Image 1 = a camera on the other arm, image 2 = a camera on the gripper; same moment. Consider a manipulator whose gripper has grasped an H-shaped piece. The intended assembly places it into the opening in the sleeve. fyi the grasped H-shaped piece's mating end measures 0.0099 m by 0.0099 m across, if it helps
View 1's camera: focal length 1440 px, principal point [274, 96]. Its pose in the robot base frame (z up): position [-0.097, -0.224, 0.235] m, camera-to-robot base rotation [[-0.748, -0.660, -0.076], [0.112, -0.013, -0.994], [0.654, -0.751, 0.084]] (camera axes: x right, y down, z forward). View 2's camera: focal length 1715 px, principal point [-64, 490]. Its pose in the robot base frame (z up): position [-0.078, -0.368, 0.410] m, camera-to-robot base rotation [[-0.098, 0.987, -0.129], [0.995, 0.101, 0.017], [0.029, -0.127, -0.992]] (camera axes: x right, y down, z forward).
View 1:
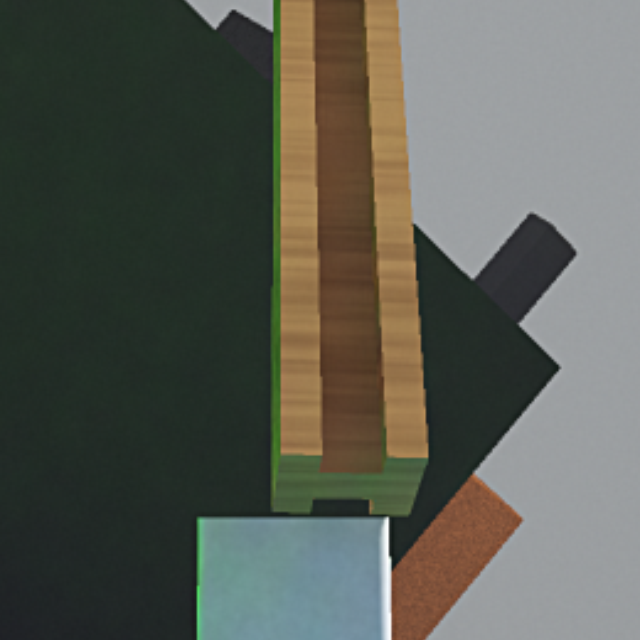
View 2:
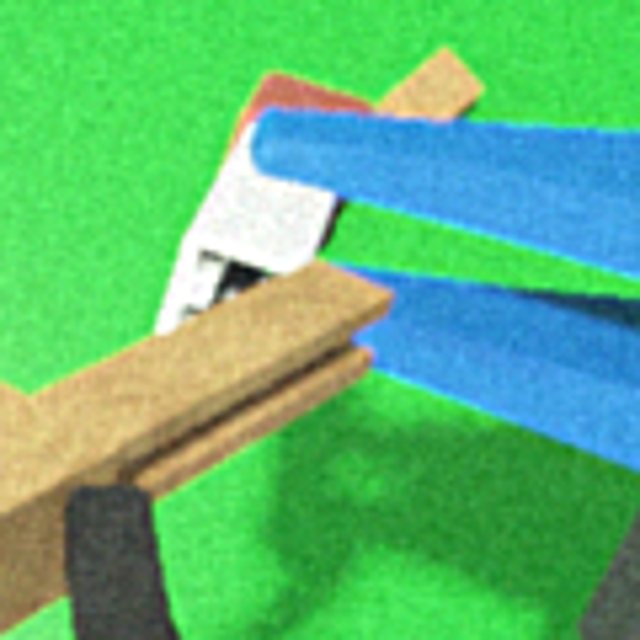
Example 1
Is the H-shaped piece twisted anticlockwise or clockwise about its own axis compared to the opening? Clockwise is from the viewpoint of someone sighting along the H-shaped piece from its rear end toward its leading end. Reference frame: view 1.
Anticlockwise
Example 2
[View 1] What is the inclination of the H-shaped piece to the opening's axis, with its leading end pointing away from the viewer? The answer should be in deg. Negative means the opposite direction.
-21
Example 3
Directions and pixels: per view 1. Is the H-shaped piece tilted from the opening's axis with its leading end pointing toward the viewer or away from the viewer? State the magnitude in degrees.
Toward, 21°
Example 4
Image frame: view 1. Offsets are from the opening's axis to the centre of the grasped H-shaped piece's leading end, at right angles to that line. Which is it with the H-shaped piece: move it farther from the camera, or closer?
Move it farther from the camera, 11.8 mm.
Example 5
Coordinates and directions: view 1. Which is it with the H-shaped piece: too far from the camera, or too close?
Too close to the camera, 11.8 mm.
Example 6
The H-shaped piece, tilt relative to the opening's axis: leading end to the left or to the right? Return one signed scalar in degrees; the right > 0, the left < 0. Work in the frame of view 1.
0
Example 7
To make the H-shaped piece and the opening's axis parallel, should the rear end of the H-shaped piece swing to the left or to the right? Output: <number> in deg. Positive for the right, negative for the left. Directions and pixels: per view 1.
0
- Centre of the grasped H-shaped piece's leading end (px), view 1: [347, 486]
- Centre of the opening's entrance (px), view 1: [292, 519]
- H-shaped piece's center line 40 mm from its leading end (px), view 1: [333, 43]
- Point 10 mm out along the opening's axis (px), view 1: [292, 386]
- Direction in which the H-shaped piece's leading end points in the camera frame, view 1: [0.00, 0.79, -0.62]
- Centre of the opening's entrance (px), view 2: [230, 302]
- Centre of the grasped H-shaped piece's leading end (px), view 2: [341, 316]
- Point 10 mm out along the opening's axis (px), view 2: [214, 338]
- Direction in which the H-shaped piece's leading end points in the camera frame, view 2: [0.63, -0.32, 0.71]
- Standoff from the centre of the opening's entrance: 0.20 cm
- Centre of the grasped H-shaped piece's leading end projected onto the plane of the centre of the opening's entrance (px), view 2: [343, 308]
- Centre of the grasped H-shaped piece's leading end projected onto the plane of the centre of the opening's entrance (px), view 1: [347, 516]
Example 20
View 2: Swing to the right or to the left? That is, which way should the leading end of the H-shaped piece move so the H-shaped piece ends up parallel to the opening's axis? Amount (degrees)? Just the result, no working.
Left, 21°
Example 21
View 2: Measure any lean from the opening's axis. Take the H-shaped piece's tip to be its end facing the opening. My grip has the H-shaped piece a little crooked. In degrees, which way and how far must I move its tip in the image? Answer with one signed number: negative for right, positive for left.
21°
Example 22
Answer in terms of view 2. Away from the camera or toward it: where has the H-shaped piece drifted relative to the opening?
Toward it
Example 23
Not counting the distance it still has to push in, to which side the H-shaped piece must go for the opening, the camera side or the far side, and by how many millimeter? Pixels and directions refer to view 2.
To the far side, 3.8 mm.
